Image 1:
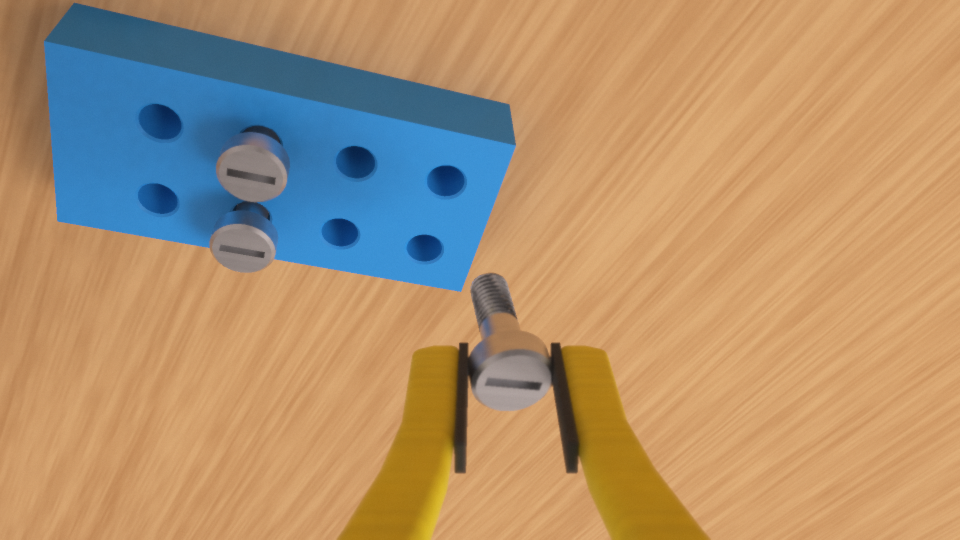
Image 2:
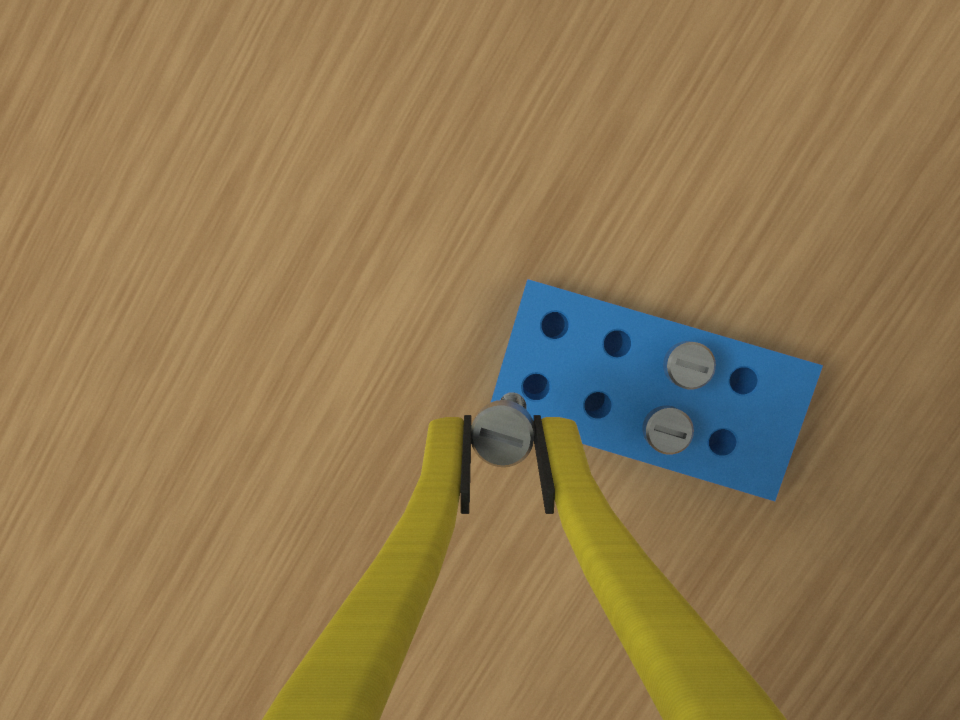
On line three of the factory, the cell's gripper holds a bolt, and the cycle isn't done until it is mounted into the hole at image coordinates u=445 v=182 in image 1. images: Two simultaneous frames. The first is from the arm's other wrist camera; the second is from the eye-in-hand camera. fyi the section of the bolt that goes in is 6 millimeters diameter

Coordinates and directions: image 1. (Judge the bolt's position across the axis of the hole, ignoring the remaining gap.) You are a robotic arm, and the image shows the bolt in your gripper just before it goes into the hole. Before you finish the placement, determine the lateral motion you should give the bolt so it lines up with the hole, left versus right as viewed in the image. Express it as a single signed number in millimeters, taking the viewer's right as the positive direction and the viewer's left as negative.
-6.1 mm
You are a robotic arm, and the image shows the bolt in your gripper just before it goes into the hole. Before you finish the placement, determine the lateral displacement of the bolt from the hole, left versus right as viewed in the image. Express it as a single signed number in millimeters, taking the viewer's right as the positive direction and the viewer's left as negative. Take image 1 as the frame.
+6.1 mm
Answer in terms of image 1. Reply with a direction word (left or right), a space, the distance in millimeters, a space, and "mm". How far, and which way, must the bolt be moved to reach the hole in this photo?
left 6.1 mm
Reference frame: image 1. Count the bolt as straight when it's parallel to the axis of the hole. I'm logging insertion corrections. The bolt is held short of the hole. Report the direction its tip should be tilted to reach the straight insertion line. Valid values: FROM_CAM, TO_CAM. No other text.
TO_CAM
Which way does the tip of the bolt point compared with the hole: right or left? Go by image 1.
Left
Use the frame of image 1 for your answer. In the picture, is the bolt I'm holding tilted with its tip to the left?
Yes
